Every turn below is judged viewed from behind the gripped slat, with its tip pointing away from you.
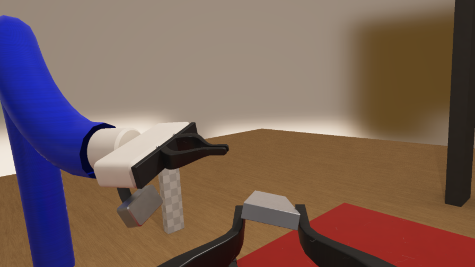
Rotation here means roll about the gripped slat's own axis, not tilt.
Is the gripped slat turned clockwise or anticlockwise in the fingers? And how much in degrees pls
clockwise, 13 degrees
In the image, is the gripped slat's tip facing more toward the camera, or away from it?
away
